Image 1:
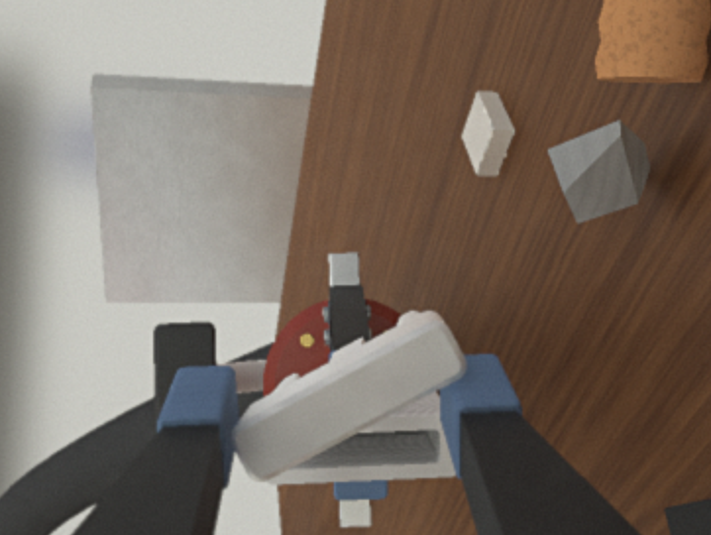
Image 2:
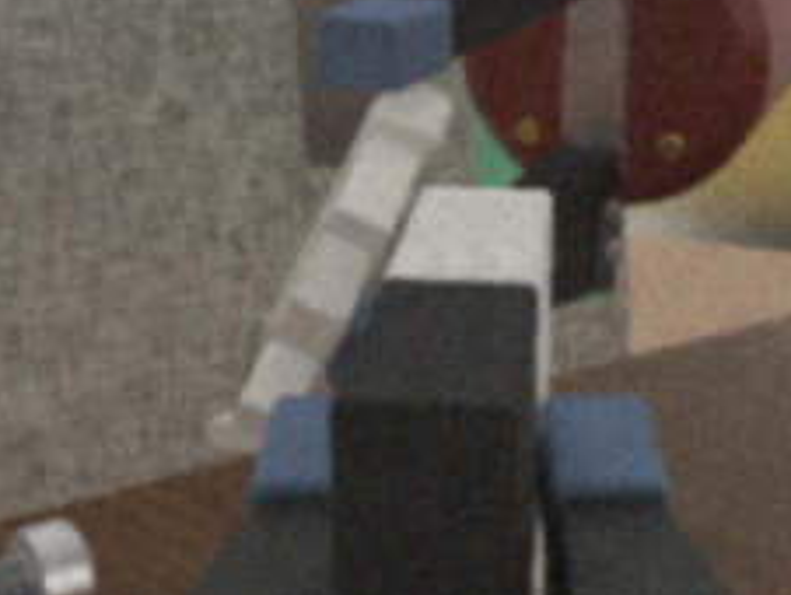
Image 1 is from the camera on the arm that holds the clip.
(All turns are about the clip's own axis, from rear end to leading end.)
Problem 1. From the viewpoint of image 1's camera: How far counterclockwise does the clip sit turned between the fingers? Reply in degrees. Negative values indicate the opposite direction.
26.0
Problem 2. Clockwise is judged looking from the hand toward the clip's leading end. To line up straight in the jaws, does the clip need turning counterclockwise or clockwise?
Clockwise
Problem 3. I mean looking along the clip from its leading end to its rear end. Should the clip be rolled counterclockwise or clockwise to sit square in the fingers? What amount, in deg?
Counterclockwise, 26.0°
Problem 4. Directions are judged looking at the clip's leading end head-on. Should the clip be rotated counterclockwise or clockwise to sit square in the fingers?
Counterclockwise
